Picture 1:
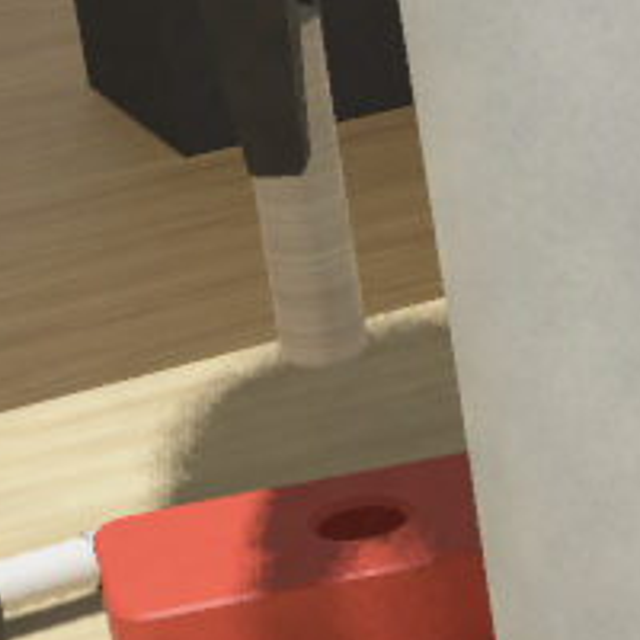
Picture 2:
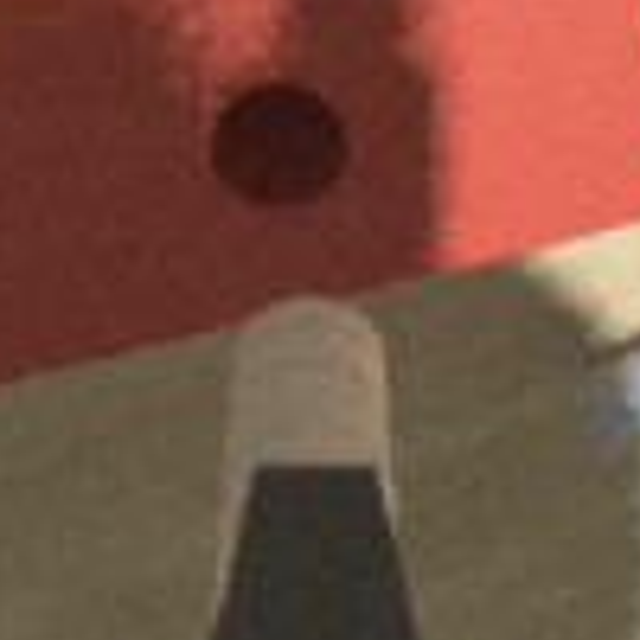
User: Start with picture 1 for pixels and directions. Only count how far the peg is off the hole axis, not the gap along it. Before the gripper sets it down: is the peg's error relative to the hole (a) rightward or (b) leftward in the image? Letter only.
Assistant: b
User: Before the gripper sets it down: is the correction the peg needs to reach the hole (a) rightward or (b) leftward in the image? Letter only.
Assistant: a
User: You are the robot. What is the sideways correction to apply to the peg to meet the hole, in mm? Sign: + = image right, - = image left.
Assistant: +2.0 mm
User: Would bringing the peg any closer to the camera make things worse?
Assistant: No
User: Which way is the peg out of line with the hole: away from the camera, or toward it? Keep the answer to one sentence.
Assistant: It is out of line away from the camera.
